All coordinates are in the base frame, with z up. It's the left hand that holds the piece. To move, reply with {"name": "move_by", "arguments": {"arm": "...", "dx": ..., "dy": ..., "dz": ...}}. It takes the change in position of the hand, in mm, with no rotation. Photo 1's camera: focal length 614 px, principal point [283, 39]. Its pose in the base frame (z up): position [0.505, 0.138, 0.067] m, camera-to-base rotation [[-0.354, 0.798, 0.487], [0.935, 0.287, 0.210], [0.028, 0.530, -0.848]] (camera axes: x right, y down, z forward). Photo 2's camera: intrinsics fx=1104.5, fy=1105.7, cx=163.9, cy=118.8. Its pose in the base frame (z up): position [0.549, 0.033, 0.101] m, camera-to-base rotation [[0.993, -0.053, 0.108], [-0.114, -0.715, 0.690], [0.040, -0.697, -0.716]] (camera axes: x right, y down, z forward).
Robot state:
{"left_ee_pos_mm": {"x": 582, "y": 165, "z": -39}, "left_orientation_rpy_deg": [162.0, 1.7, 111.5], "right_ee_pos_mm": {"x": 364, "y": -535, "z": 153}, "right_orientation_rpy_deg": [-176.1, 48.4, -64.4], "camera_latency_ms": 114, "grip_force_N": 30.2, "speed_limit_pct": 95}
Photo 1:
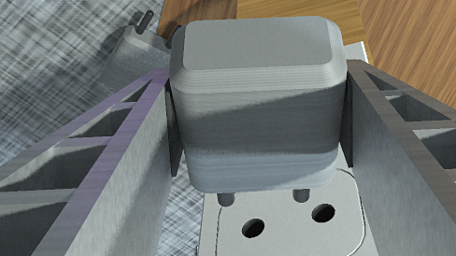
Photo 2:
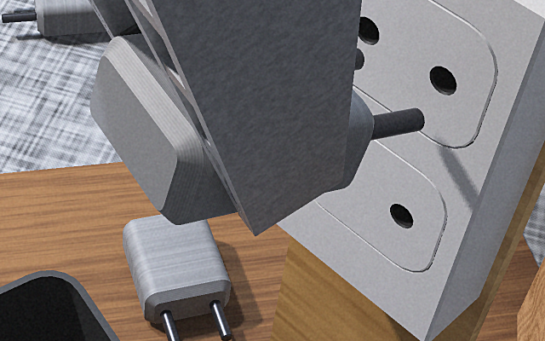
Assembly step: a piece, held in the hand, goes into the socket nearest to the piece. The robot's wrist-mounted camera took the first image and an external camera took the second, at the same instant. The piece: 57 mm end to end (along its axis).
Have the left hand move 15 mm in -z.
{"name": "move_by", "arguments": {"arm": "left", "dx": 0, "dy": 0, "dz": -15}}
